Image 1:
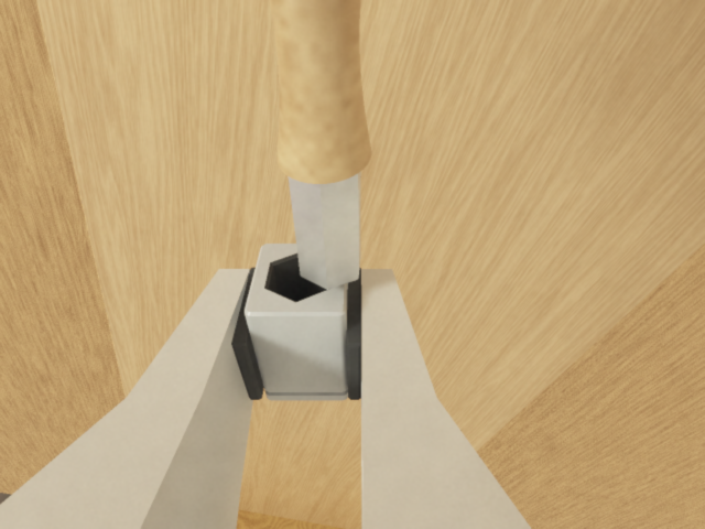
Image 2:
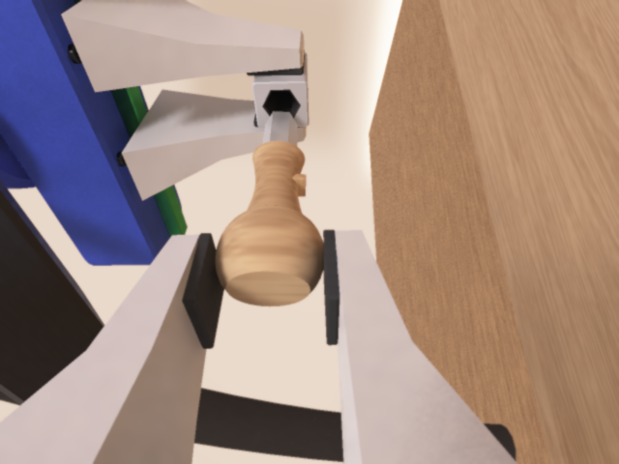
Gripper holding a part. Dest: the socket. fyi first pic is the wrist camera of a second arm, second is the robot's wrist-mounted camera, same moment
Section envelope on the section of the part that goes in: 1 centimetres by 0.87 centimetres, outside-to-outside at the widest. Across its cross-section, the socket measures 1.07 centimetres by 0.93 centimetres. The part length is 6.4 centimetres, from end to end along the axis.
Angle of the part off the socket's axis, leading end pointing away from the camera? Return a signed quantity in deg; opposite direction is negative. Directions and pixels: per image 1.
0
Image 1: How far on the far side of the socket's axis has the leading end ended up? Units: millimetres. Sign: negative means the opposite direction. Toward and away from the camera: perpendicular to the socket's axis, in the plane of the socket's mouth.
-1.0
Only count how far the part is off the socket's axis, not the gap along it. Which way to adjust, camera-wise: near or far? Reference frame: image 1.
Far.
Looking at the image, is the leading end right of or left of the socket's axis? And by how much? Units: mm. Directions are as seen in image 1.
Right, 5.0 mm
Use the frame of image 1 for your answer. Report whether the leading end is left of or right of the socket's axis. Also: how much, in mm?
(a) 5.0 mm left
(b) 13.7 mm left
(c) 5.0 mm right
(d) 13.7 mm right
c
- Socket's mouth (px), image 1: [299, 275]
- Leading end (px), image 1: [331, 267]
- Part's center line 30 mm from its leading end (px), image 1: [319, 61]
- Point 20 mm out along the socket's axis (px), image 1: [285, 159]
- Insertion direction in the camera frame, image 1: [0.00, 0.74, 0.67]
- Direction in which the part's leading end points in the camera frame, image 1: [0.00, 0.74, 0.67]
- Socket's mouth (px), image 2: [281, 106]
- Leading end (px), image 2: [281, 124]
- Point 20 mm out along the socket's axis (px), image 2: [278, 141]
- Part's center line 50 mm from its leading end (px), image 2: [272, 238]
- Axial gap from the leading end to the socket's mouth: 1.8 mm
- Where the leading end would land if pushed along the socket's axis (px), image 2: [281, 121]
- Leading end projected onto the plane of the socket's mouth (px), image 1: [332, 276]
